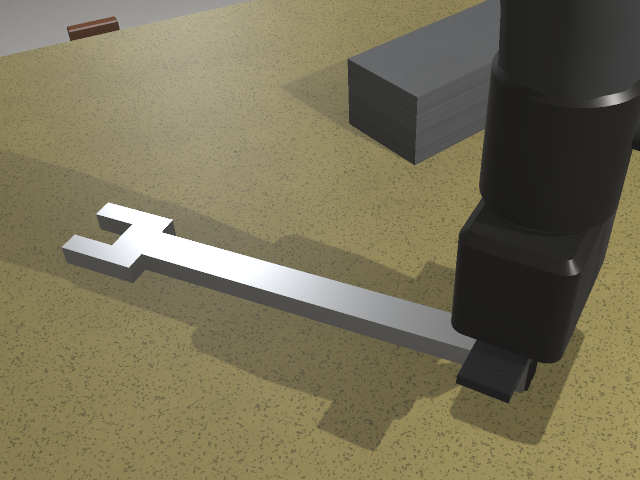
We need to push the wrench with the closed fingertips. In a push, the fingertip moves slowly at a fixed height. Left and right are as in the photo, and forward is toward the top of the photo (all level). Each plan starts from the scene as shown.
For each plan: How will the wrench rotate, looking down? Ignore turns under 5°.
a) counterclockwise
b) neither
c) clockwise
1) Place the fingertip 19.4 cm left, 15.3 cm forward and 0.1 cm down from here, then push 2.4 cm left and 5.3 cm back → a
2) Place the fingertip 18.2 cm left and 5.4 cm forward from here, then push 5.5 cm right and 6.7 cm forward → c
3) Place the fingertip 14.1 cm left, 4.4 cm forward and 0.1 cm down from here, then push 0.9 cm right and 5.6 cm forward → a
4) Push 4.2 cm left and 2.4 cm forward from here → b
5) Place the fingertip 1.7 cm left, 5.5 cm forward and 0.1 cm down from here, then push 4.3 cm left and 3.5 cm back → c
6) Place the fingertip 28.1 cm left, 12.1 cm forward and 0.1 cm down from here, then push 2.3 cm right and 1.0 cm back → b
